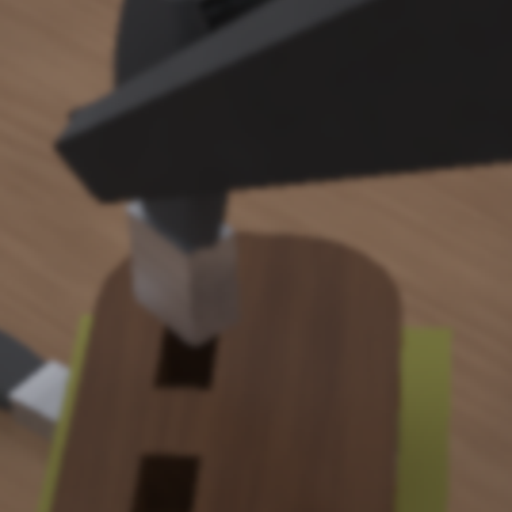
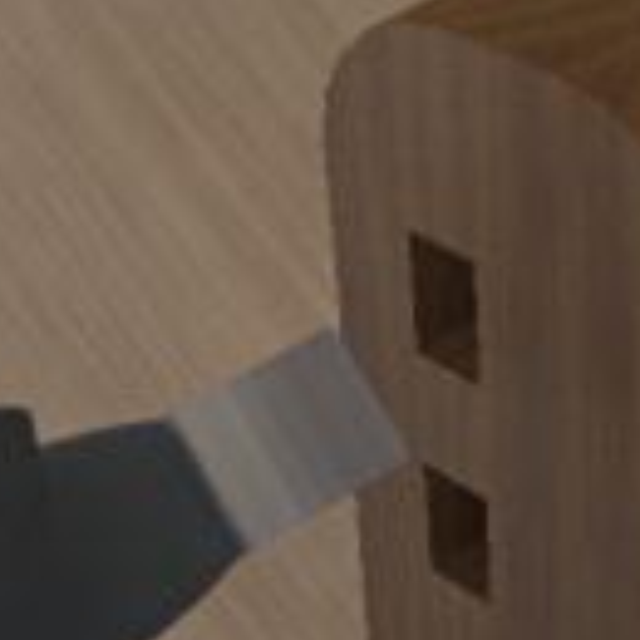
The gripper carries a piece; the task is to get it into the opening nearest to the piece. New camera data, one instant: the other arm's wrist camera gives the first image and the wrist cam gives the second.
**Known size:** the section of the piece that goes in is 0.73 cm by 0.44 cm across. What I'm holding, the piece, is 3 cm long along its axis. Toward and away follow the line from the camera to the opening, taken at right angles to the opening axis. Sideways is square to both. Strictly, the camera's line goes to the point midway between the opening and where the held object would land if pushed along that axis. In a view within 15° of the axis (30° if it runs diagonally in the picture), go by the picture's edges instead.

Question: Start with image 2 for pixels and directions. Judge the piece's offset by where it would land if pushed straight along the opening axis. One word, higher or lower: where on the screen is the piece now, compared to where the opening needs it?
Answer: lower
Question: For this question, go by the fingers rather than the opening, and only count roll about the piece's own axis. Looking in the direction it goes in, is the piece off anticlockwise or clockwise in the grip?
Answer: clockwise
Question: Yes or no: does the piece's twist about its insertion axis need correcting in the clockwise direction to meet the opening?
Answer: Yes
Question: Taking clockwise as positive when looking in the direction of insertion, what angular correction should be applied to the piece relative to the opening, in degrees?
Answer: 44°
